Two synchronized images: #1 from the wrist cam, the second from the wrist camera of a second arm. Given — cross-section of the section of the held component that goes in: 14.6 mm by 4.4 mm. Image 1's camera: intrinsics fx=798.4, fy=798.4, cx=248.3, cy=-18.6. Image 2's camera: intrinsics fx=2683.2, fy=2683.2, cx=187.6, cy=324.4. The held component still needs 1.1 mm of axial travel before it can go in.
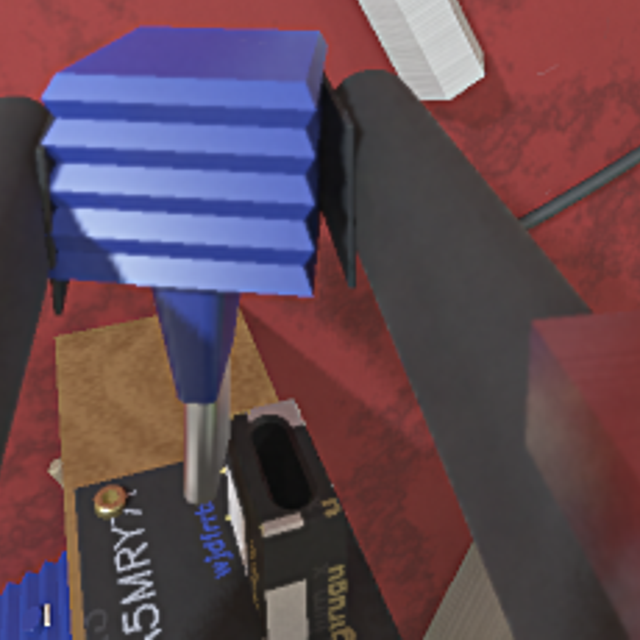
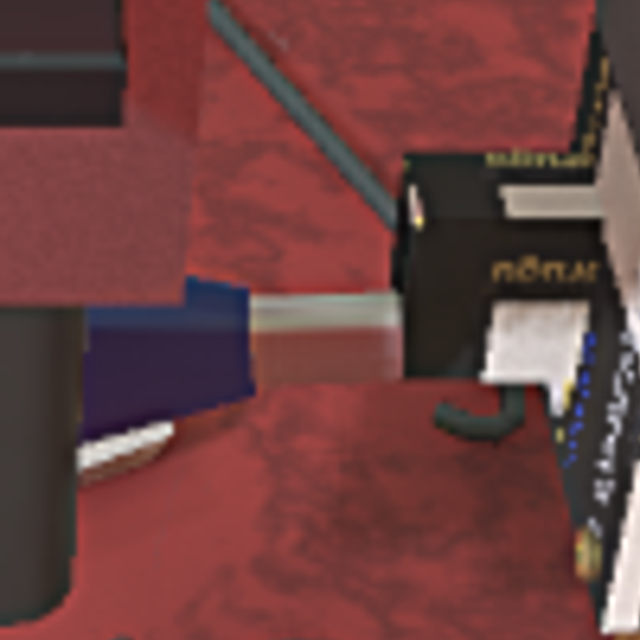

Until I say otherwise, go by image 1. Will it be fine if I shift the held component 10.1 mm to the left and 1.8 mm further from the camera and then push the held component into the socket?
No. That move goes the wrong way. Swing the held component's back end 3.2° to the left and 7.7° nearer to the camera, pivoting on its leading end. Turn it 22.7° anticlockwise, as seen from its back end. Move the held component 10.1 mm to the right and 1.8 mm further from the camera. Then slide it straight in.
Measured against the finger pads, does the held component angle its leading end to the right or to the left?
Left
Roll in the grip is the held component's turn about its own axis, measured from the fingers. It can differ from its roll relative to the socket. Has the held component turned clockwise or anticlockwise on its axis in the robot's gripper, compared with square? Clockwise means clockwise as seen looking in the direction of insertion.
Clockwise
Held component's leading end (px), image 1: [207, 467]
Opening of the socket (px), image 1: [279, 458]
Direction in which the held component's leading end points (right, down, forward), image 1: [-0.01, 1.00, 0.09]
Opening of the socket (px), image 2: [399, 267]
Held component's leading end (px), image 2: [400, 336]
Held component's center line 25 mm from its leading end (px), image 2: [148, 347]
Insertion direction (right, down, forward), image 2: [1.00, -0.01, 0.08]
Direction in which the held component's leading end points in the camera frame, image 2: [1.00, -0.04, -0.06]
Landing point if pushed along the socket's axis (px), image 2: [412, 336]
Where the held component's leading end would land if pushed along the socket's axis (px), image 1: [207, 474]
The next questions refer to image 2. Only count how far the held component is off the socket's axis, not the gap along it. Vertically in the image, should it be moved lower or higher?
Higher
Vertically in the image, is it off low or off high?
Low
